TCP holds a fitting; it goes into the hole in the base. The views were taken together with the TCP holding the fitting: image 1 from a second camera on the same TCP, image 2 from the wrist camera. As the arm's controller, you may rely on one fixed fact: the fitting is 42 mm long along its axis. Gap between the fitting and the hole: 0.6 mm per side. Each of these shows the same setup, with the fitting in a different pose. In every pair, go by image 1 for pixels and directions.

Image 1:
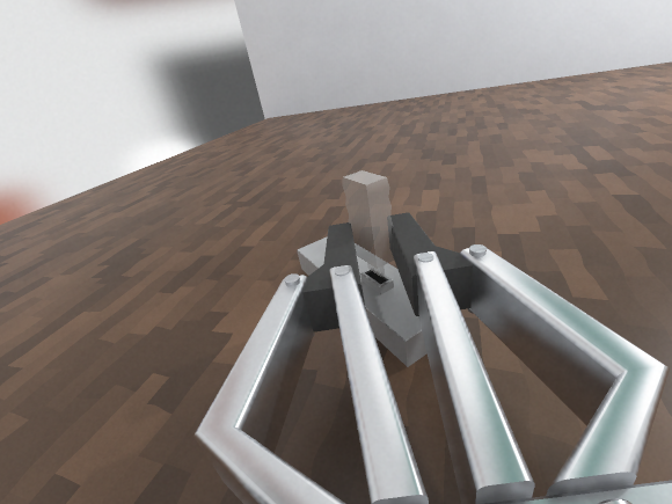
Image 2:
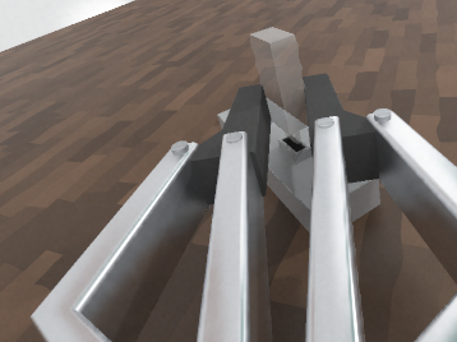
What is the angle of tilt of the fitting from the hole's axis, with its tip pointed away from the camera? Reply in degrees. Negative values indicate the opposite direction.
0
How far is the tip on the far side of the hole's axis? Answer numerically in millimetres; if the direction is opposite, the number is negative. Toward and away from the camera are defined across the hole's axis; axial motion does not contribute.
0
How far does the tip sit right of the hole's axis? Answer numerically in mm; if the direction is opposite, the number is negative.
0
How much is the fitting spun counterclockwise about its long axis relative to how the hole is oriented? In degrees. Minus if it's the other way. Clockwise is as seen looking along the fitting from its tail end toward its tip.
0

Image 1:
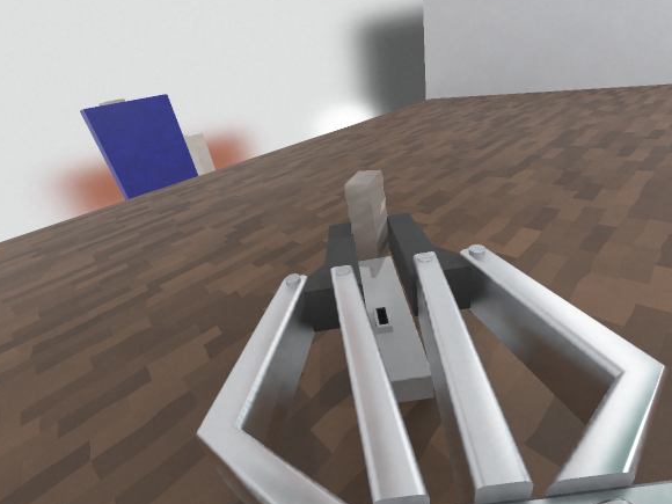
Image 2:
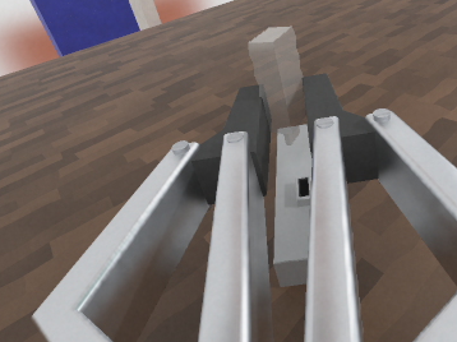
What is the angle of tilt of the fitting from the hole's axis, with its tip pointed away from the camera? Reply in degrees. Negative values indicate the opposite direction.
0
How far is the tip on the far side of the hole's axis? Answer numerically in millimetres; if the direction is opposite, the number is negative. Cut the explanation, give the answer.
0
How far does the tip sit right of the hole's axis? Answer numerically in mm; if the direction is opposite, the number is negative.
0
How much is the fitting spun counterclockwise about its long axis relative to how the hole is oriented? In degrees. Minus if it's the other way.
-25

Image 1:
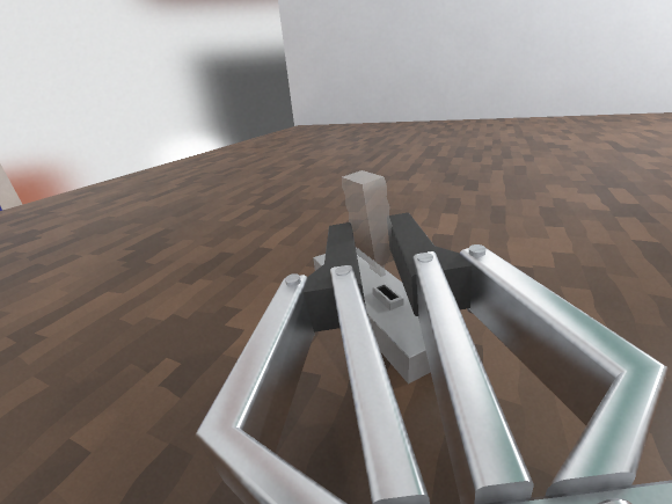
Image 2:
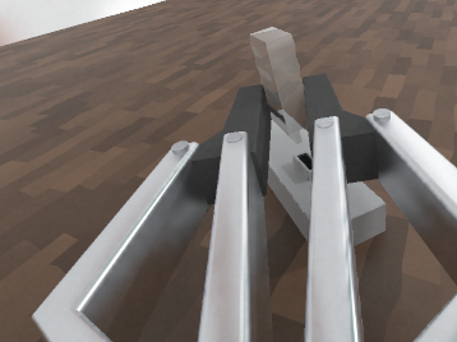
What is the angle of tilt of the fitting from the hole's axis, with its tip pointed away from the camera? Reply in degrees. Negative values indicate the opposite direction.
2
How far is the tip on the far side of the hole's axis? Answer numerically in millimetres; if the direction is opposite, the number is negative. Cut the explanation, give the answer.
-2
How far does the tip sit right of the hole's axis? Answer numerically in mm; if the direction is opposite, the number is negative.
-4
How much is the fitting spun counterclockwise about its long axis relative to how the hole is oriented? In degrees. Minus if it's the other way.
1
